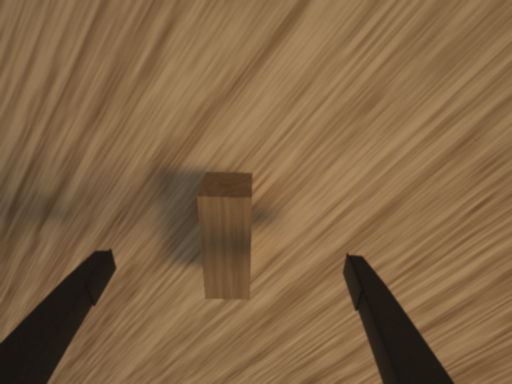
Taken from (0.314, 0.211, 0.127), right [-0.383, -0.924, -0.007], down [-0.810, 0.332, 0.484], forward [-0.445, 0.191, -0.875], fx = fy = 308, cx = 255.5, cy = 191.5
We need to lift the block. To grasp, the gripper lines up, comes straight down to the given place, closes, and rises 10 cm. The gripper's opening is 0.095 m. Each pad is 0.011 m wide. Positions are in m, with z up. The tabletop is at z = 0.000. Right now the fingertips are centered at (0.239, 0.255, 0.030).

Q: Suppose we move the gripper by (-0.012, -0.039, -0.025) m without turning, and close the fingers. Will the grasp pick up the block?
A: No.

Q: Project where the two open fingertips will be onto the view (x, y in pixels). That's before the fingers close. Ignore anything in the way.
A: (218, 218) and (417, 222)

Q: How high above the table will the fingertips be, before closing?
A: 0.005 m
